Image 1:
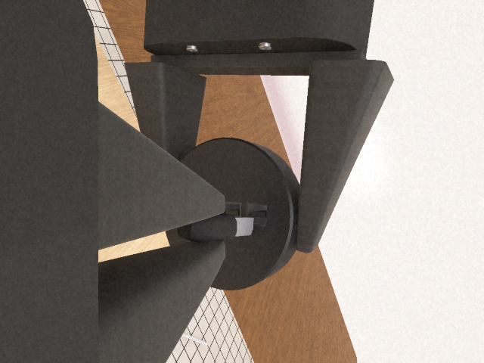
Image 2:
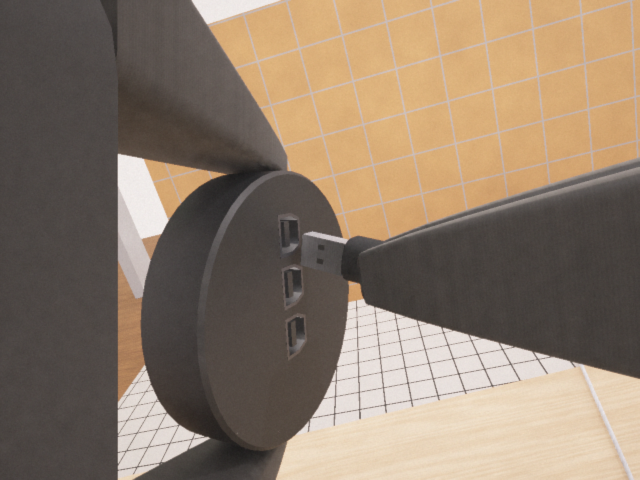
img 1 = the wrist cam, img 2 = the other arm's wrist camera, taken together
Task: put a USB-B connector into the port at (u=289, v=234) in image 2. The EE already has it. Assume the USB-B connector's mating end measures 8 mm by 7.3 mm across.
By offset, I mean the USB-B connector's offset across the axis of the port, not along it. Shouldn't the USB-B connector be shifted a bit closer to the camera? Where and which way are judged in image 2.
Yes
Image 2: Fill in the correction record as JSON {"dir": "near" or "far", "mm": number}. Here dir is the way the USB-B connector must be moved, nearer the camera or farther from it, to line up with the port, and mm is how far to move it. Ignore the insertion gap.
{"dir": "near", "mm": 5.4}
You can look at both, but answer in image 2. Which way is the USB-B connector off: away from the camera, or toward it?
away
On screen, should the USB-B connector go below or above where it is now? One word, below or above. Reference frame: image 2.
above
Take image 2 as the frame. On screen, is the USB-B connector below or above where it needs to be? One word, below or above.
below
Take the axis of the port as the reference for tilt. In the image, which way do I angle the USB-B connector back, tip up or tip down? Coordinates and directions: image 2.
Tip down
